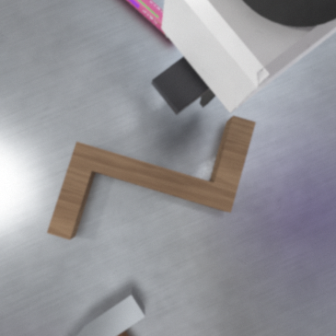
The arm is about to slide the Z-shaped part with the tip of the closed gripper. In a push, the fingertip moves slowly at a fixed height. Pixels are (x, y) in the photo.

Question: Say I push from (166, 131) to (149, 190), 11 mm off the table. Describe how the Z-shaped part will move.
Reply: It slides along with almost no turn.

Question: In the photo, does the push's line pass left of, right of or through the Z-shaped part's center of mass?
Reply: Through it

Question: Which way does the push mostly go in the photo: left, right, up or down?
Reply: down
